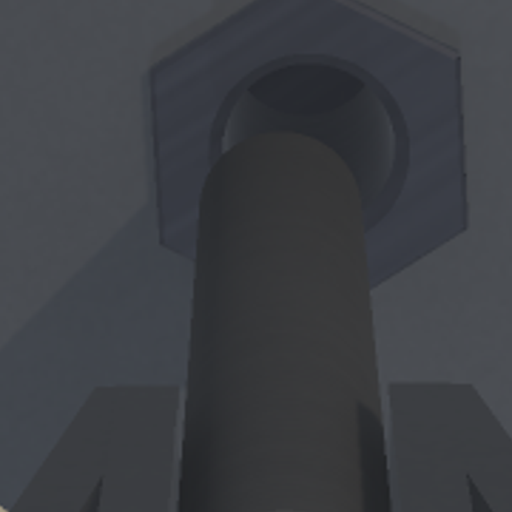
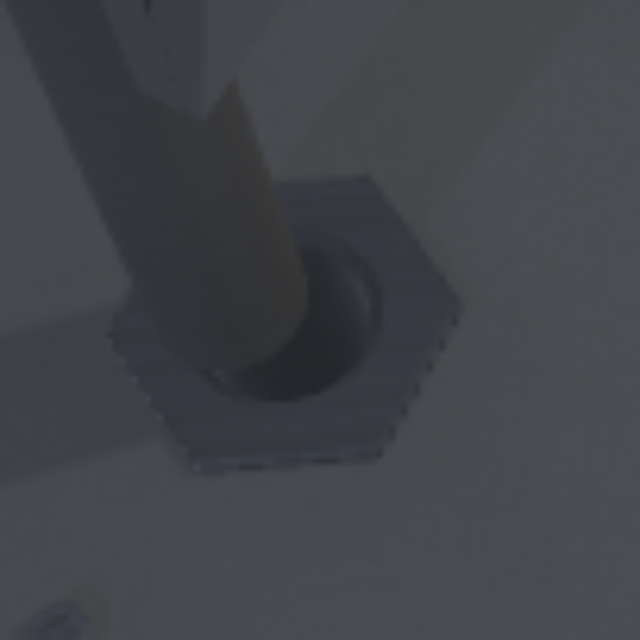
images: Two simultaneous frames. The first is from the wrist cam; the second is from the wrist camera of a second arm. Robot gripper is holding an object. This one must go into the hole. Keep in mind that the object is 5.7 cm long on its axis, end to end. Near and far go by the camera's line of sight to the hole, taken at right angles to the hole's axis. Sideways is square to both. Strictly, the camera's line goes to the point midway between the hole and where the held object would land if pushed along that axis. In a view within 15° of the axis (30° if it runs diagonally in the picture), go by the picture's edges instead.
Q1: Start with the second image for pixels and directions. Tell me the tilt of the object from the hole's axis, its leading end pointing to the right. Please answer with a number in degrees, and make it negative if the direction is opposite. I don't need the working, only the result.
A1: 0

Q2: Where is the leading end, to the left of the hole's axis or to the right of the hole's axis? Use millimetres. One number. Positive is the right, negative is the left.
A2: -3.2

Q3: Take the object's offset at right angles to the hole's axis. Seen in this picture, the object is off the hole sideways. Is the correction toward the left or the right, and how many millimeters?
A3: Toward the right, 3.2 mm

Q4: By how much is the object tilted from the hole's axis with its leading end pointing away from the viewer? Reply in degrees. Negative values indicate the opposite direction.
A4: 0

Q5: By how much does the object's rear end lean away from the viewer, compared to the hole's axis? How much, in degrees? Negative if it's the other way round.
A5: 0

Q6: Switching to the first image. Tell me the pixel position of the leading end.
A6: (280, 210)

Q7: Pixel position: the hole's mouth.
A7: (309, 151)

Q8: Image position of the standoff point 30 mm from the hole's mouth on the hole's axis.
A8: (317, 317)

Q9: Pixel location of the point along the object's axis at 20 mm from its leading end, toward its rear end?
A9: (281, 325)

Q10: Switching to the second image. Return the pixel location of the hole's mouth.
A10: (283, 316)

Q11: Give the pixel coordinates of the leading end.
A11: (227, 297)

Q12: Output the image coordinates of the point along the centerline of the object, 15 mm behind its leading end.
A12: (187, 197)

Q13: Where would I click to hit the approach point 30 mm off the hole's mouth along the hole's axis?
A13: (206, 112)

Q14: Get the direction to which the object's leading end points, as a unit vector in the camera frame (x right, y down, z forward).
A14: [0.05, 0.37, 0.93]

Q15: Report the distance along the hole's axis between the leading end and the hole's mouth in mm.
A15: 5.4 mm

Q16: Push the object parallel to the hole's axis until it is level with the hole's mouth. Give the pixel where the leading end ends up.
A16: (241, 330)

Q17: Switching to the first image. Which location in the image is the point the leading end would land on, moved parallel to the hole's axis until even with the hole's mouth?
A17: (280, 183)
